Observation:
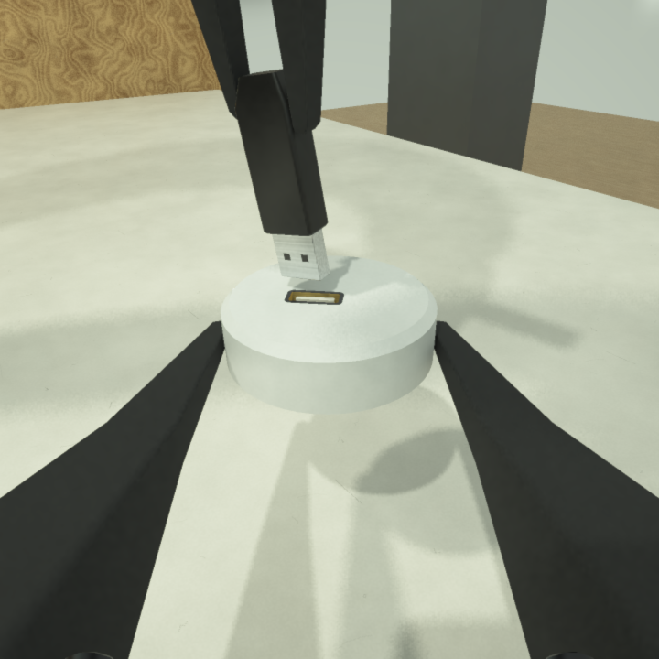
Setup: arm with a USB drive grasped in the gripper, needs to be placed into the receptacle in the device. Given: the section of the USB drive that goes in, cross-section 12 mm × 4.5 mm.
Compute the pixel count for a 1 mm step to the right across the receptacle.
4.1
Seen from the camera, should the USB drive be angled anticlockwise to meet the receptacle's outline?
Yes
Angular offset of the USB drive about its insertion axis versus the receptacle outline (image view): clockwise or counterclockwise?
clockwise
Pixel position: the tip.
(305, 275)
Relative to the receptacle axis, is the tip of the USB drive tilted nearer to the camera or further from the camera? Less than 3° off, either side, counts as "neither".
neither
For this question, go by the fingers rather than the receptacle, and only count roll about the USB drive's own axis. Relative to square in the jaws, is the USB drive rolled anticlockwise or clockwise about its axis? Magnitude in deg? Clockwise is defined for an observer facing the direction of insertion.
Anticlockwise, 9°
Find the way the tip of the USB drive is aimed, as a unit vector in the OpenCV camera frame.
[0.17, 0.86, 0.48]
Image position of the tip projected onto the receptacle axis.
(313, 279)
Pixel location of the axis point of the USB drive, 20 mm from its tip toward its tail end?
(289, 195)
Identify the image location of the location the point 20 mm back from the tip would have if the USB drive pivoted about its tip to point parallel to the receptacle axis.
(302, 195)
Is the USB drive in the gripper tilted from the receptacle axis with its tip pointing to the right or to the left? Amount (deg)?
Right, 8°
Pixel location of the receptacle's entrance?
(314, 297)
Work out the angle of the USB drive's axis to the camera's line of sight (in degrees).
67°
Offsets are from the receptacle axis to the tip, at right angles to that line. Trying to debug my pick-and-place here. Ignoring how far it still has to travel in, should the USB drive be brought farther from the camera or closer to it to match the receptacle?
Closer
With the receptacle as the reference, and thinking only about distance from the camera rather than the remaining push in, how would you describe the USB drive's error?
Further from the camera than the target
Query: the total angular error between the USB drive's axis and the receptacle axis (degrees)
9°
